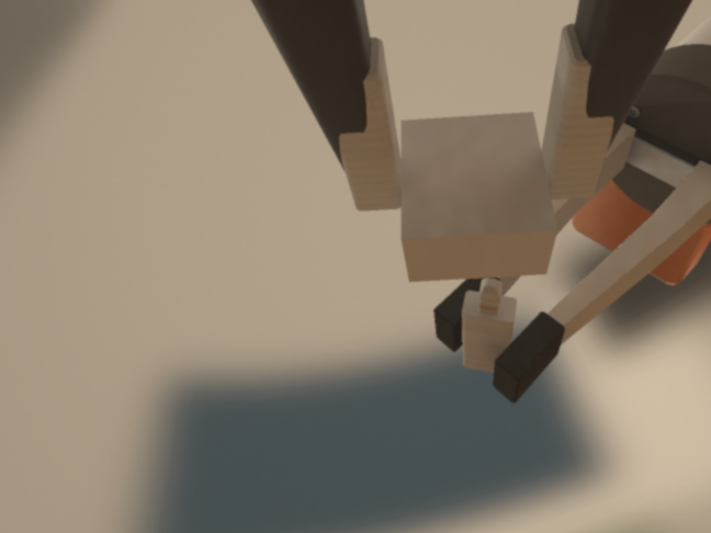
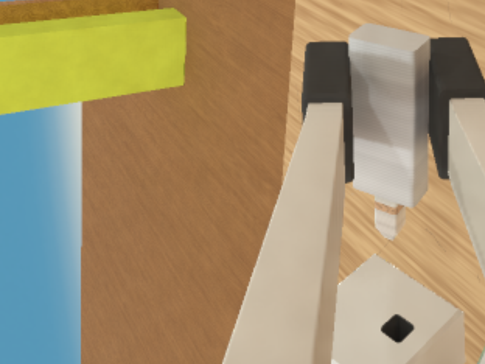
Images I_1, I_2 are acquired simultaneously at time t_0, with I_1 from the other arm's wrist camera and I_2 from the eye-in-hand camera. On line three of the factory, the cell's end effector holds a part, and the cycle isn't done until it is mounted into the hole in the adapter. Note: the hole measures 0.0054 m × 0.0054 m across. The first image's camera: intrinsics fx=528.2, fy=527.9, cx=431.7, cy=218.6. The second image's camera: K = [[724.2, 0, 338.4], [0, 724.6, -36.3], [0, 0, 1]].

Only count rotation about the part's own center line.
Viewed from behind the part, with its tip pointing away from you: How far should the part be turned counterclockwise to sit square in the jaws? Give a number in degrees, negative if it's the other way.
32
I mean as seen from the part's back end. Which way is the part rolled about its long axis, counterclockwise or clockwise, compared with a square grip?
clockwise
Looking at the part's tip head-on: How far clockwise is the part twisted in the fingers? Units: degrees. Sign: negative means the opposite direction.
-32
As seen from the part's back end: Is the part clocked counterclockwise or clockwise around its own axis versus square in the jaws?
clockwise
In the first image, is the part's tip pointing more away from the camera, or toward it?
toward
